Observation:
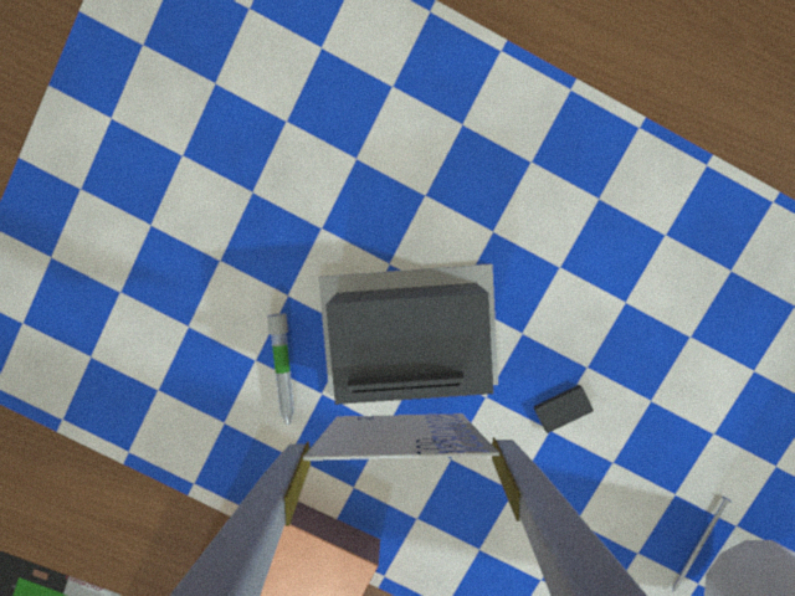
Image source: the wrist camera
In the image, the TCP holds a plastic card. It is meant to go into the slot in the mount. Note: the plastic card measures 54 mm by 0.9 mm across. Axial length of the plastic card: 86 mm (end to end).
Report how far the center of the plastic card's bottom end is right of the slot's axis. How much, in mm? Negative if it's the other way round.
-3
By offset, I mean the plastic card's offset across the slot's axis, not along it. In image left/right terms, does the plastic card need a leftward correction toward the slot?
No
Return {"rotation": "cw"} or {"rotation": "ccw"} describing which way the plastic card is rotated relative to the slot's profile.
{"rotation": "cw"}
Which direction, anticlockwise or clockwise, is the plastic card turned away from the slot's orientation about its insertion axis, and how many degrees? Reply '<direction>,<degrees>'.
clockwise,3
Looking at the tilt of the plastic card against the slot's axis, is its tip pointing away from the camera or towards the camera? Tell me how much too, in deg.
13 deg away
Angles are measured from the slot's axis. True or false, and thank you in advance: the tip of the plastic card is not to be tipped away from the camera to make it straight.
True
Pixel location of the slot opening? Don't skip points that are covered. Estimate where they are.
[405, 388]
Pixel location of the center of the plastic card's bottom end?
[399, 415]
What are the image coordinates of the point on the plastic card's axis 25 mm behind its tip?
[400, 424]
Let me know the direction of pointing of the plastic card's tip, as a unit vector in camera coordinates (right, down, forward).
[0.00, 0.09, 1.00]
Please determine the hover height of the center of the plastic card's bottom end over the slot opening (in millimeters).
39
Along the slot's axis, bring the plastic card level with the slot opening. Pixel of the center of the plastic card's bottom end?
[400, 388]
